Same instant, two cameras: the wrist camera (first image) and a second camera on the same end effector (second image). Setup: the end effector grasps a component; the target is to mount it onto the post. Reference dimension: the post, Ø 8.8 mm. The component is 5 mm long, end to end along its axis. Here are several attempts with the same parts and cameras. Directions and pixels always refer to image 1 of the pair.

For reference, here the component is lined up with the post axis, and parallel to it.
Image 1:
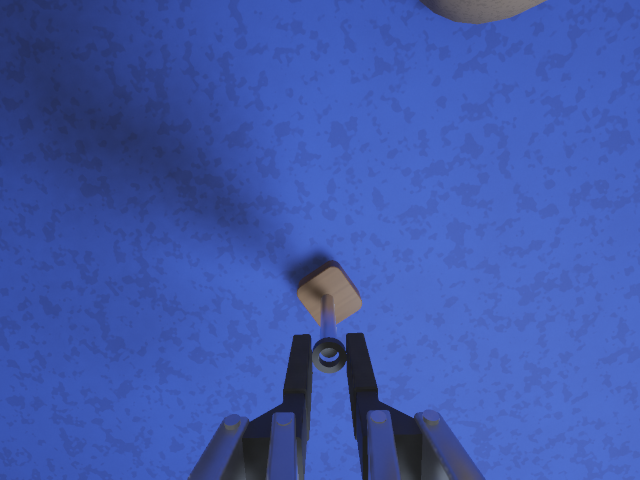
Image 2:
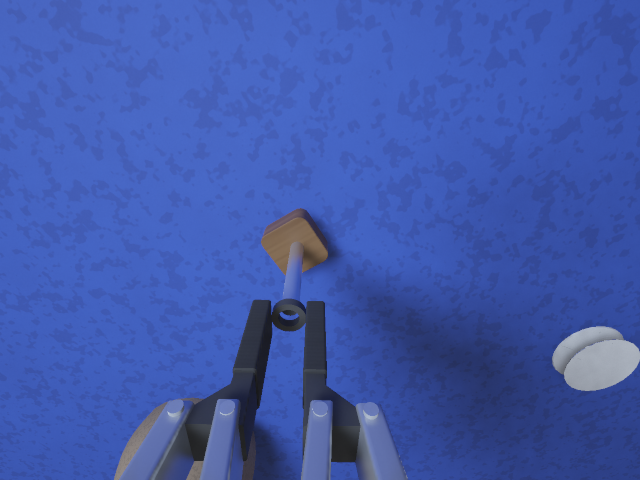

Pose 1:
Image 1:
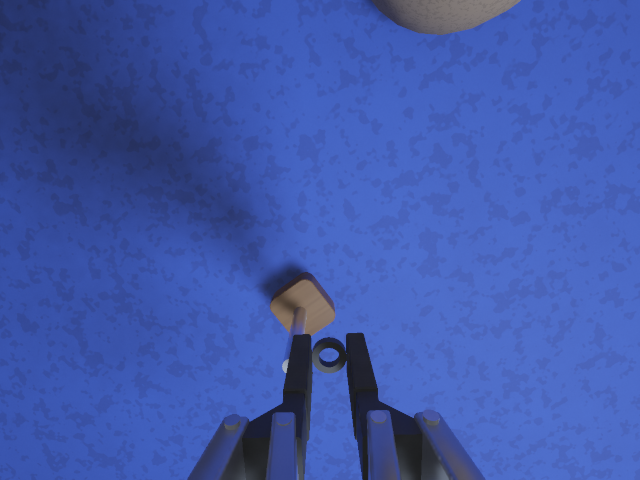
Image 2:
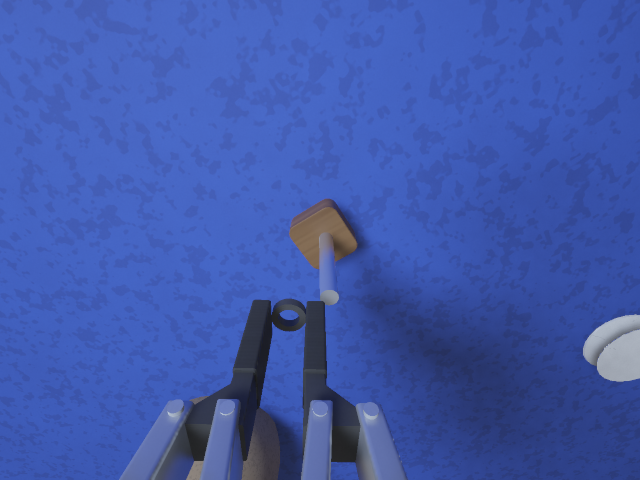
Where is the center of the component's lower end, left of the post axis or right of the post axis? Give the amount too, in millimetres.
17.5 mm right

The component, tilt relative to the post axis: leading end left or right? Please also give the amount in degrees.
0 degrees

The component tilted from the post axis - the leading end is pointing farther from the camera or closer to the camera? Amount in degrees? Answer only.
0 degrees
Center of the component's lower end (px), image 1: (329, 352)

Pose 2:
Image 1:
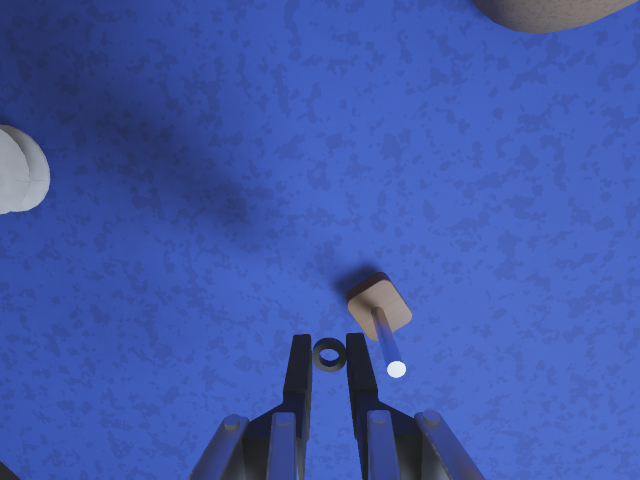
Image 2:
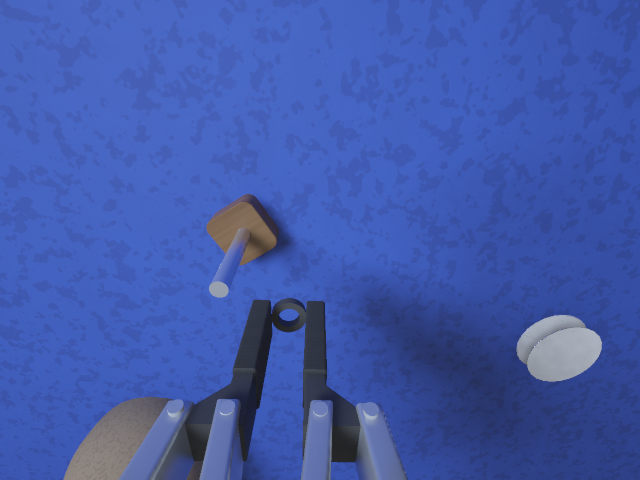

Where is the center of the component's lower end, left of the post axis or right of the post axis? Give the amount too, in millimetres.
30.0 mm left

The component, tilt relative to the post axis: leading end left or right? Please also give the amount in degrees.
4 degrees right

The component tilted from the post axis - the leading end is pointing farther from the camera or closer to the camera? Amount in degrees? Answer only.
3 degrees closer
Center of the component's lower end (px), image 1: (329, 351)
